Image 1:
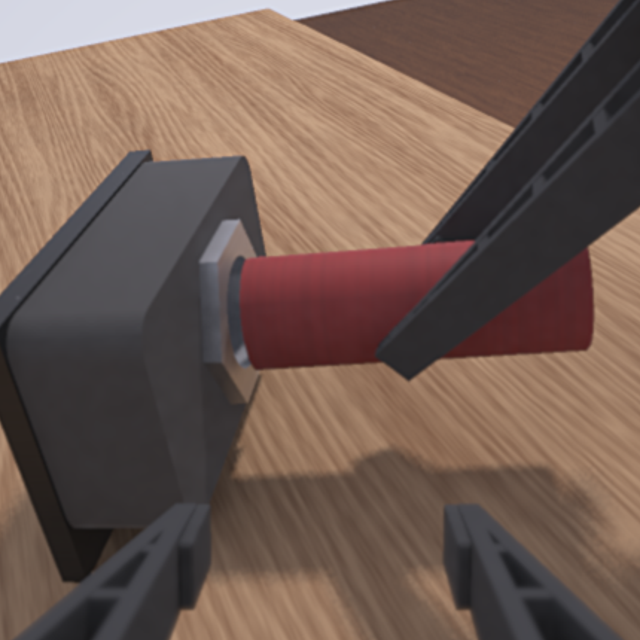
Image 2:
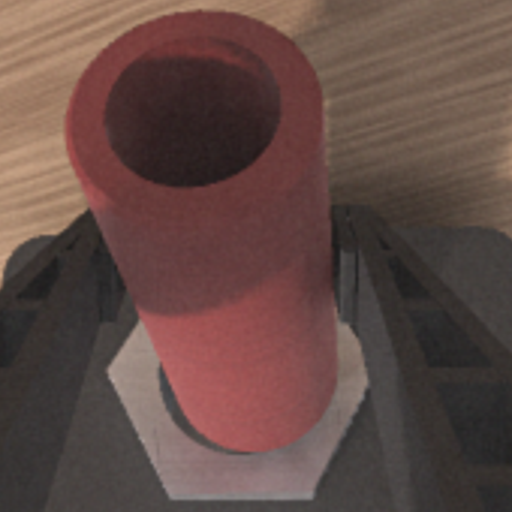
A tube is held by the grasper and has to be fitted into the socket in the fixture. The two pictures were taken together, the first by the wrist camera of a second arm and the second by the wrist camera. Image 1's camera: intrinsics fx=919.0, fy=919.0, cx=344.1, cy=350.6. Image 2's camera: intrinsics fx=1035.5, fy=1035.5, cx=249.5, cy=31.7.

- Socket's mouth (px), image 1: x=243, y=311
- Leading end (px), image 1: x=254, y=314
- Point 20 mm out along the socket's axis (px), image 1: x=313, y=309
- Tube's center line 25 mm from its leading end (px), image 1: x=343, y=308
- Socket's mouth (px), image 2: x=240, y=368
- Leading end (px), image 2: x=255, y=365
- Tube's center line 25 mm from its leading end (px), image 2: x=242, y=314
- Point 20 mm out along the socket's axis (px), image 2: x=235, y=329
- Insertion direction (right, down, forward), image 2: [0.04, 0.60, 0.80]
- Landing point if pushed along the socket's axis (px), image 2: x=255, y=372
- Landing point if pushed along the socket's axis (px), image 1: x=241, y=314
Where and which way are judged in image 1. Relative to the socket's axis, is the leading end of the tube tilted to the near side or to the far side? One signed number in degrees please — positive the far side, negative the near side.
-2
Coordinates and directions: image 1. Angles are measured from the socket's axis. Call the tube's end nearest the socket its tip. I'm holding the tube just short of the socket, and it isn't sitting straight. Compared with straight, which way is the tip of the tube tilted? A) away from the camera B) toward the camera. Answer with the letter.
B
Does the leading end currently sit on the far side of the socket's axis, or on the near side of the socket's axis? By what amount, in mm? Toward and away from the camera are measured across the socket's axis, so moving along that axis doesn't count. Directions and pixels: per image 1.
3 mm to the near side
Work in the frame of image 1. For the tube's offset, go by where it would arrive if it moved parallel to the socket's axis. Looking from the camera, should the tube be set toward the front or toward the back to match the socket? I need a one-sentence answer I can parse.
It should be set toward the back.
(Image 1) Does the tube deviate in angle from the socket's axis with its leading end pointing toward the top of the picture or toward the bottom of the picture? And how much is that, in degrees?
1° down
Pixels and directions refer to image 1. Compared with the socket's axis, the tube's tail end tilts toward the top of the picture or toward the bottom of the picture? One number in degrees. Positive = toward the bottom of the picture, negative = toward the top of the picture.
-1
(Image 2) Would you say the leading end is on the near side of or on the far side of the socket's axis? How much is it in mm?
1 mm to the near side
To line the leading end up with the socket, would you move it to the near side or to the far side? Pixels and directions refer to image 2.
Far side
